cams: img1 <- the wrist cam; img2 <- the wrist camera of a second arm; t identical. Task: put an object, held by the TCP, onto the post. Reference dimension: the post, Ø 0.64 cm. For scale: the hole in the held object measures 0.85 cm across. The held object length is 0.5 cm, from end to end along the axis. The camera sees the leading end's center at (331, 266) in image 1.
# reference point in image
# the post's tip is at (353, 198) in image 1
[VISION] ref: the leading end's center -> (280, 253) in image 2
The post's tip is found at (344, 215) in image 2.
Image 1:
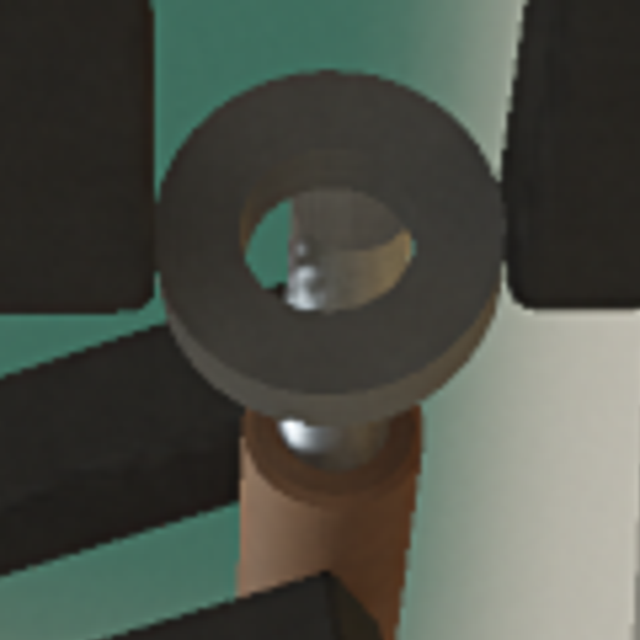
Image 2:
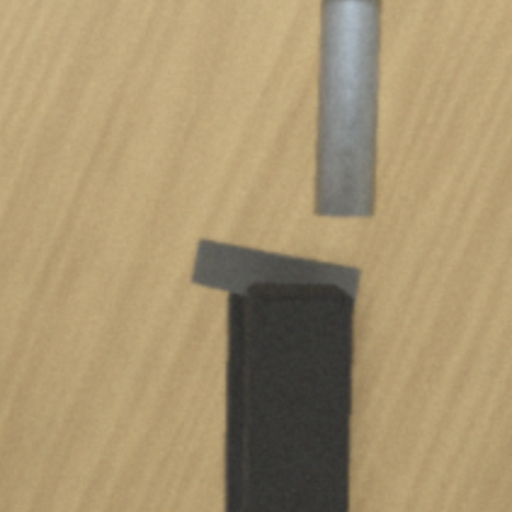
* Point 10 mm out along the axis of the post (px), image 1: (362, 86)
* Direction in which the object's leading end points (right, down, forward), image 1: [0.04, 0.38, 0.92]
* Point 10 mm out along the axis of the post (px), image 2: (340, 310)
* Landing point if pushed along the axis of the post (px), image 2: (282, 214)
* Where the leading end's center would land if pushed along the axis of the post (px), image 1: (327, 309)
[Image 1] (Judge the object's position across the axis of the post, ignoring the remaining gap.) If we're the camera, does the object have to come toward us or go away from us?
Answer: away from us
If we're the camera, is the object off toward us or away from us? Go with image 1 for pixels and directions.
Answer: toward us
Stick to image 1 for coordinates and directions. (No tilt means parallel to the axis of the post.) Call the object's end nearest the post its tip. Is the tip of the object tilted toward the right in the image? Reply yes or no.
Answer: yes
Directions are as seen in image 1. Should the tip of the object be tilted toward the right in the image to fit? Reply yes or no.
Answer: no
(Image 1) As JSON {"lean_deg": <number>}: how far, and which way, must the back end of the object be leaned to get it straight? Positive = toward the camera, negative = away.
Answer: {"lean_deg": -10}
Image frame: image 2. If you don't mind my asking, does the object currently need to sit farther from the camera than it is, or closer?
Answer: farther
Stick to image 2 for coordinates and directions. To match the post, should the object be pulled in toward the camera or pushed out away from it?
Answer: Pushed out
